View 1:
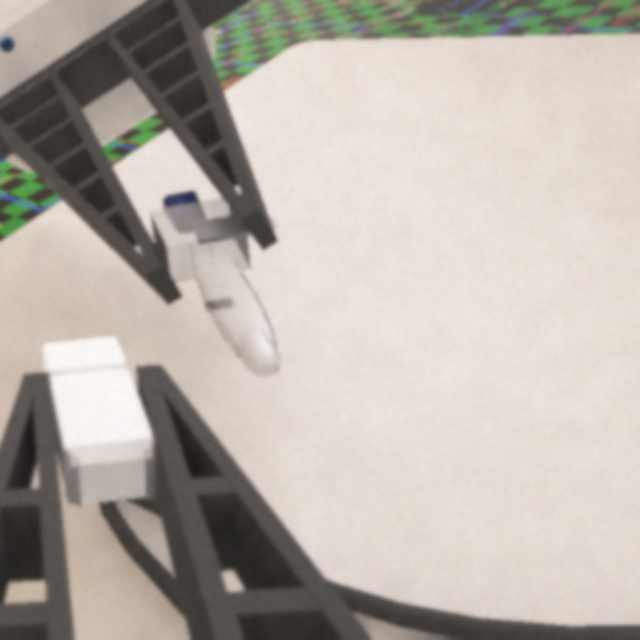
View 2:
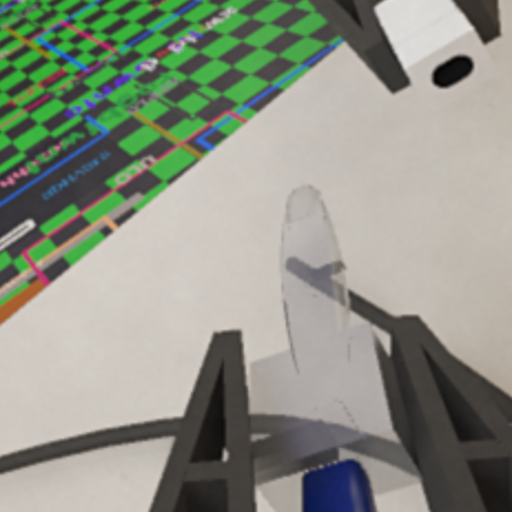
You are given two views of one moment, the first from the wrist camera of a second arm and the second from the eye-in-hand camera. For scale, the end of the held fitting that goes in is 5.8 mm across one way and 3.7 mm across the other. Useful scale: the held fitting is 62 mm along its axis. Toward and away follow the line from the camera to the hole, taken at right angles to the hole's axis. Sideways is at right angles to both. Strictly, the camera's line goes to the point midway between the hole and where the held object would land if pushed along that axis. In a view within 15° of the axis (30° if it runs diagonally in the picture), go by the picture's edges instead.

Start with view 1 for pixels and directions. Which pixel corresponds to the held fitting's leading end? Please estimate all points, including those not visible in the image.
[267, 370]

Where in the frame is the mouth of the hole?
[80, 366]

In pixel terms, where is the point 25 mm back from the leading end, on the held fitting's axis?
[224, 286]

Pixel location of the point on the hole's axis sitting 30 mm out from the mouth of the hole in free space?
[54, 273]

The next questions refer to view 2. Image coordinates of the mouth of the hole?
[452, 71]

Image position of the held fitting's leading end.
[303, 191]

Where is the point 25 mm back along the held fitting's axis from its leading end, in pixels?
[315, 302]

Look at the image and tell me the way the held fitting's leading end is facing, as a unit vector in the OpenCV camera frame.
[0.04, -0.51, 0.86]

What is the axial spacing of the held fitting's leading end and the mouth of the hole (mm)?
0.8

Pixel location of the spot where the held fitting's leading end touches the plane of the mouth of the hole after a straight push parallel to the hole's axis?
[302, 189]

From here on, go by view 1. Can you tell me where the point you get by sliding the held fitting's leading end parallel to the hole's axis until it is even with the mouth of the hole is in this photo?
[269, 373]

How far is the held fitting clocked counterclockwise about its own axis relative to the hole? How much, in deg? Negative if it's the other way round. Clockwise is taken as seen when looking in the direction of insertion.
-6.6

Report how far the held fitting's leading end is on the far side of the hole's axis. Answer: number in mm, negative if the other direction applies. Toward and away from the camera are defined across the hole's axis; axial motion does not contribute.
14.7

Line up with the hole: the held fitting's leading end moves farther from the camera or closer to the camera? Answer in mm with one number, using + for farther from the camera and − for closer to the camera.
-14.7

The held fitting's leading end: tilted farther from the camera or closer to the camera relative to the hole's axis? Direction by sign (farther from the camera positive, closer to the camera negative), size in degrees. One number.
0.1

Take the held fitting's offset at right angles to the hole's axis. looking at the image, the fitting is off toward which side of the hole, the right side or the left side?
the right side

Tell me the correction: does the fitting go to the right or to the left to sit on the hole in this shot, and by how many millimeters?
To the left, 25.3 millimeters

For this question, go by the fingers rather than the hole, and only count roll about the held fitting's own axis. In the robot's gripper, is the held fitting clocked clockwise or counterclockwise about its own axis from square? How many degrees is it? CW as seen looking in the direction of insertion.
22.4° counterclockwise

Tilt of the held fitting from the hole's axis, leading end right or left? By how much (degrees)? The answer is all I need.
4.2° left

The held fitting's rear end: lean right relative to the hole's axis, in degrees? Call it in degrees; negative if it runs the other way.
4.2

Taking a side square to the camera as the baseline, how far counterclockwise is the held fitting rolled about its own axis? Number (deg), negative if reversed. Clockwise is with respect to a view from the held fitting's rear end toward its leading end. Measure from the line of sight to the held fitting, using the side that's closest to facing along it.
17.7
